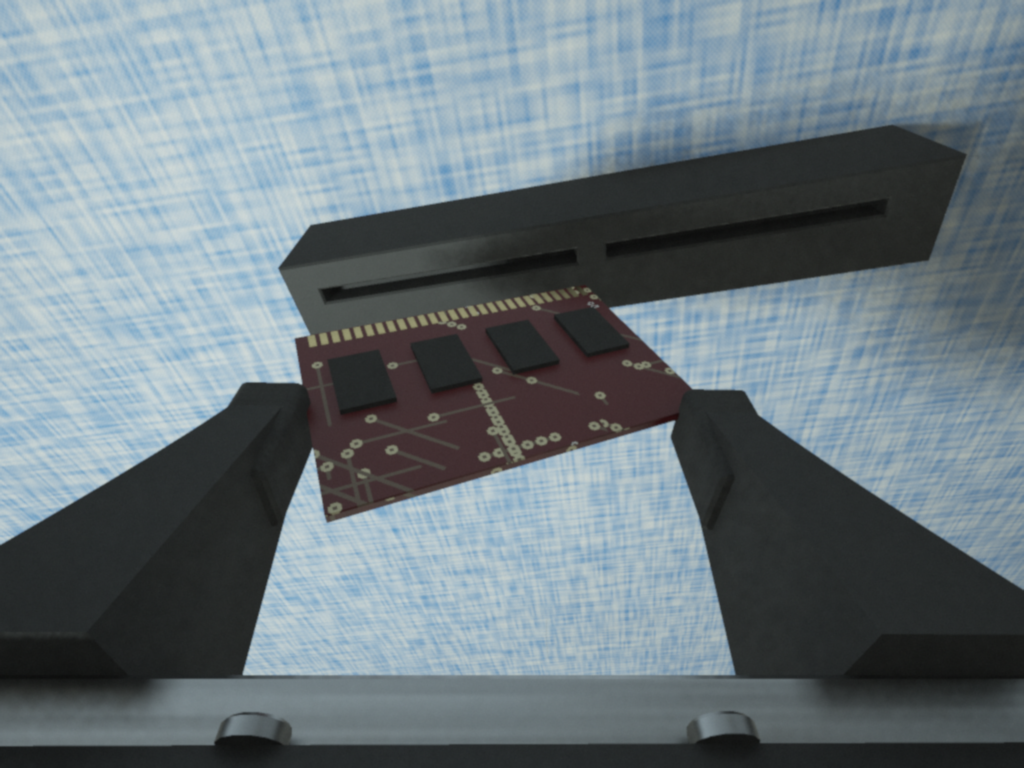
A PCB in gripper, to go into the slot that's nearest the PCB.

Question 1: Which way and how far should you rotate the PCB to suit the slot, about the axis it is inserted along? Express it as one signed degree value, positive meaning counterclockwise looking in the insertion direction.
+11.2°
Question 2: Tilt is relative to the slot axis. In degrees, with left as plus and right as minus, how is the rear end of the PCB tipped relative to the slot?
-21.7°
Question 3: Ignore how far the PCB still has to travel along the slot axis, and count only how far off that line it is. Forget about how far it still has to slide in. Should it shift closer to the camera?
No
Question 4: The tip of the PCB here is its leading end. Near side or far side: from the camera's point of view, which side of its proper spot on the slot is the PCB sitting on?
Near side
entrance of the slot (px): (447, 276)
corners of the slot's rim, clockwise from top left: (320, 290), (576, 249), (577, 263), (325, 302)
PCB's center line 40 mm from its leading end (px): (537, 452)
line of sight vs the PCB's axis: 35.3 degrees
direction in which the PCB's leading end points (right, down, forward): [-0.38, -0.60, 0.70]
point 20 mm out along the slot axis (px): (438, 322)
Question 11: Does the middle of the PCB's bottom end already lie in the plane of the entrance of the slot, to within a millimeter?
no
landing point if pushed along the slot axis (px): (459, 263)
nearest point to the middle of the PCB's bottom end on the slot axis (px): (438, 327)
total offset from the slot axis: 5 mm
